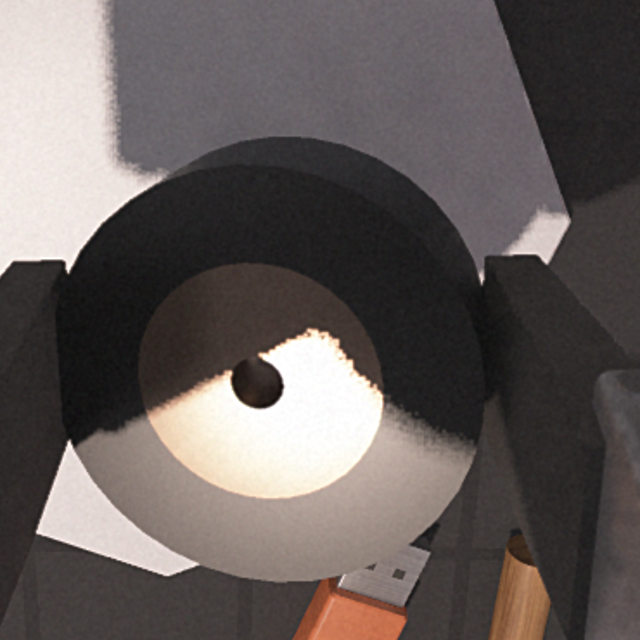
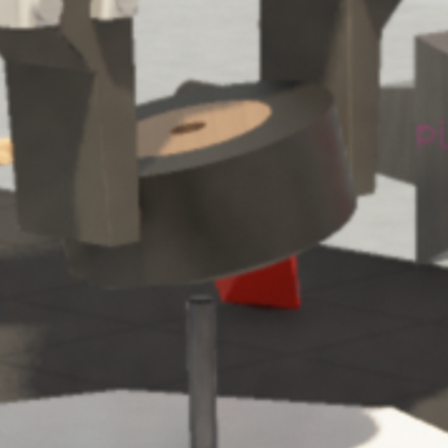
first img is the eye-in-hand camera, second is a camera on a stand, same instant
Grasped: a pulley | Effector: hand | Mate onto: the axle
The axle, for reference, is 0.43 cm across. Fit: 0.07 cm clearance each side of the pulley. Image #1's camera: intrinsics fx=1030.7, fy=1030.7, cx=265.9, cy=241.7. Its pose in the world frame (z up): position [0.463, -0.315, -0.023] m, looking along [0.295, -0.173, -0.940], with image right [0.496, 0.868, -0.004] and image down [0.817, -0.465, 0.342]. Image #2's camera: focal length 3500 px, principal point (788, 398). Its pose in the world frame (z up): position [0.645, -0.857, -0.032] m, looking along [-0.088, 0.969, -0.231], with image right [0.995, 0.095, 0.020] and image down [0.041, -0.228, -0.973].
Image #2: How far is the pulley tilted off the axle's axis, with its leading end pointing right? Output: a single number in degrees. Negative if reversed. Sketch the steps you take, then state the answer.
Leading end at (215, 237)
10 mm back along its center line: (199, 176)
If it were straight, that would be at (214, 173)
The difference has a component of 14.1 px left
At about 6.62 px/mm, that's 14.1 / 6.62 = 2.1 mm
Its tail end leans asin(2.1 / 10) = 12° that way, so its leading end points right
=> +12
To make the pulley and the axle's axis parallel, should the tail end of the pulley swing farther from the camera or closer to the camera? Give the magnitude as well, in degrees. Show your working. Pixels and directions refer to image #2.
If it were straight, the pulley would be seen about 79° from end-on
It's seen about 74° from end-on
Its tail end leans 79 - 74 = 5° closer to the camera, so its leading end points farther from the camera
=> Farther, 5°
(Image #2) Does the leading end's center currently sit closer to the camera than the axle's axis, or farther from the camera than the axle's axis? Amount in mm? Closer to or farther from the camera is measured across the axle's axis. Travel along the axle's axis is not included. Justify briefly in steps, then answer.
Image #2: leading end at (215, 237), axle at (200, 297)
Image #1: leading end at (292, 325), axle at (265, 295)
Let g be the gap along the axis, d the offset away from image #2's camera, and s the offset to the right in image #2
s ≈ 2.4 mm
In image #2 it looks 9.2 mm out along the axis: 0.98 g + 0.2 d = 9.2
In image #1 it looks 3.5 mm out along the axis: 0.39 g - 0.65 d + 0.65 s = 3.5
Solving: g = 8.9 mm, d = 2.4 mm
=> Farther, 2.4 mm
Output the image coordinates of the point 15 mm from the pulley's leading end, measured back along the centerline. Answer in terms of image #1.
(263, 373)
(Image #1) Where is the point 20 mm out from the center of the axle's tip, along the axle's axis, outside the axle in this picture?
(264, 368)
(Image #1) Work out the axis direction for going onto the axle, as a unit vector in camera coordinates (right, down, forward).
[0.00, -0.34, 0.94]
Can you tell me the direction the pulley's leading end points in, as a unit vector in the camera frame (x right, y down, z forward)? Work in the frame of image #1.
[0.23, -0.26, 0.94]
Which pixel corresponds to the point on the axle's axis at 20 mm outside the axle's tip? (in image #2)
(198, 168)
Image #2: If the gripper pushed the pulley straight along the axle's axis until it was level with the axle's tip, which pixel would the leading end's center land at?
(216, 294)
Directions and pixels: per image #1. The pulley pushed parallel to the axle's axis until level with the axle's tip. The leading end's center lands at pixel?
(291, 296)
